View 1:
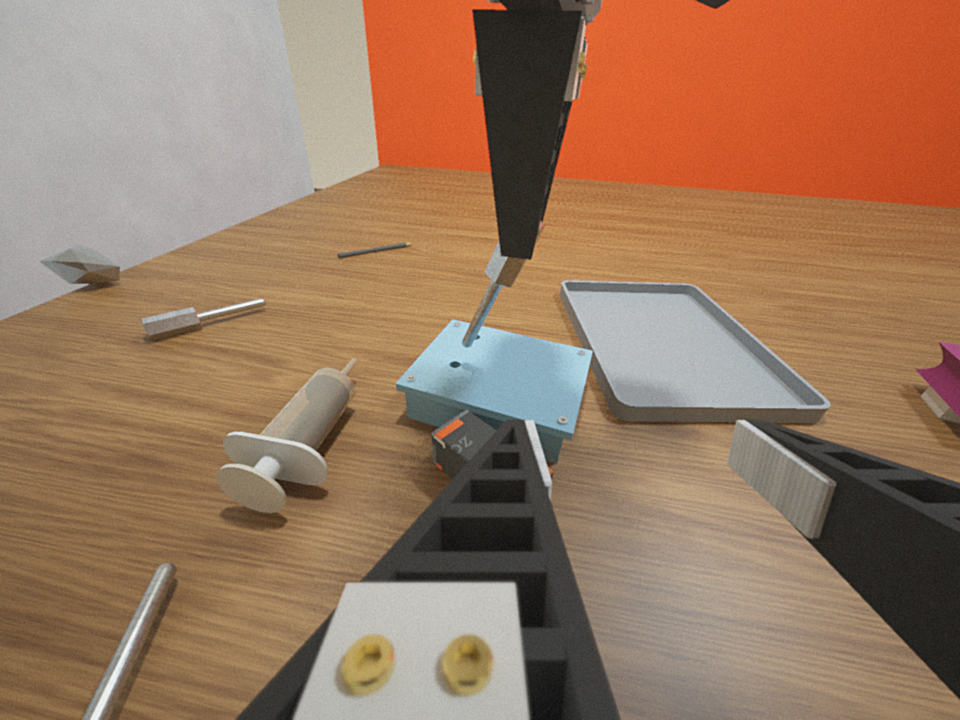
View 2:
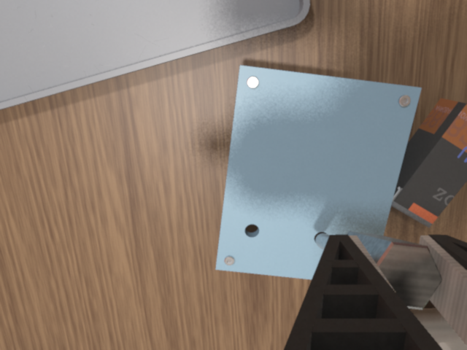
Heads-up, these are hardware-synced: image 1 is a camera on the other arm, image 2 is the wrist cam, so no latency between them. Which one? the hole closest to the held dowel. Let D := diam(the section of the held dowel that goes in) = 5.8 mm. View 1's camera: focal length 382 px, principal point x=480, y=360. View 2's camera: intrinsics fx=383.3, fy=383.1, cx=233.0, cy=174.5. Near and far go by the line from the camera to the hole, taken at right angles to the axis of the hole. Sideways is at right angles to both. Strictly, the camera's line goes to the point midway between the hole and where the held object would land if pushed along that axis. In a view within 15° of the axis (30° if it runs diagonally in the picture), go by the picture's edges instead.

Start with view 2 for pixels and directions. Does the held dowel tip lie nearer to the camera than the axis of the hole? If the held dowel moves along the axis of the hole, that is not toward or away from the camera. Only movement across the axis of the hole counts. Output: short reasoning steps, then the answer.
View 2: tip at x=321, y=240, hole at x=321, y=238
View 1: tip at x=465, y=346, hole at x=455, y=364
Let g be the gap along the axis, d the offset away from view 2's camera, and s the offset to the right in view 2
s ≈ -0.3 mm
In view 2 it looks 0.6 mm out along the axis: 0.49 g + 0.87 d = 0.6
In view 1 it looks 9.4 mm out along the axis: 0.81 g - 0.1 d - 0.58 s = 9.4
Solving: g = 10.7 mm, d = -5.4 mm
=> Yes
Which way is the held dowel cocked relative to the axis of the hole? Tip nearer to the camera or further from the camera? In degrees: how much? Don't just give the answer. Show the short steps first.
Tip at x=321, y=240
50 mm back along its center line: x=368, y=259
If it were straight, that would be at x=361, y=324
The difference has a component of 48.6 px nearer to the camera
At about 3.15 px/mm, that's 48.6 / 3.15 = 15.4 mm
Its back end leans asin(15.4 / 50) = 18° that way, so its tip points further from the camera
=> 18 degrees further
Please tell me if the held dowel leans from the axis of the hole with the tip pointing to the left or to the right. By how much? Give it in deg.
11 degrees left
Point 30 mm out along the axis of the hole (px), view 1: x=455, y=314
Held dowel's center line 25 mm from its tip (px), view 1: x=483, y=309
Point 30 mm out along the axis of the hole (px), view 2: x=339, y=277
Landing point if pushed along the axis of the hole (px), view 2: x=315, y=228
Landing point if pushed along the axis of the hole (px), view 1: x=464, y=363
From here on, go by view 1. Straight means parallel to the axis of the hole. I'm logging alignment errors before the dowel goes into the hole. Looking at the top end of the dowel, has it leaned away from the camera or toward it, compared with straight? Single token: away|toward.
toward
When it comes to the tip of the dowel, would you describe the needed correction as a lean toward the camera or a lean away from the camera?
Toward
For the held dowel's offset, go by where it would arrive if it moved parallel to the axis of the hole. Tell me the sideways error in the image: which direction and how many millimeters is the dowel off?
Right, 5.2 mm
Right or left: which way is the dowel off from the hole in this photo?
It's off to the right.
